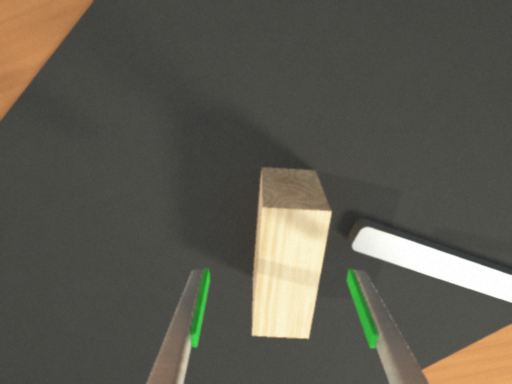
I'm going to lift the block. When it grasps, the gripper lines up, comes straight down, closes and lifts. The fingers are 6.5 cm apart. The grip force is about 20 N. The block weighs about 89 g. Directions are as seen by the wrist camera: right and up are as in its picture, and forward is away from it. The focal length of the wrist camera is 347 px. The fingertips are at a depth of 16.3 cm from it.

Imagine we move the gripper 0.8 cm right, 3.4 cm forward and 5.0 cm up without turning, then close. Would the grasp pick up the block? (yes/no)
no

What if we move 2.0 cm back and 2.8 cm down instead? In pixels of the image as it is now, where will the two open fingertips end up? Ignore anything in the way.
(203, 353) and (360, 354)

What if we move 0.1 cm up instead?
(209, 271) and (347, 272)

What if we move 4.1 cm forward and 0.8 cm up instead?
(218, 244) and (329, 245)

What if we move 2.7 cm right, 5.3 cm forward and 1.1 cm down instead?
(263, 271) and (367, 272)

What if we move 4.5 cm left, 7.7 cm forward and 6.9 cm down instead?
(159, 346) and (253, 347)

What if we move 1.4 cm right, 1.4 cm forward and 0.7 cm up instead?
(240, 254) and (368, 255)

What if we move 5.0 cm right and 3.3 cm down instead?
(315, 343) and (453, 343)

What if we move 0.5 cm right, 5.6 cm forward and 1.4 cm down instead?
(229, 275) and (332, 276)
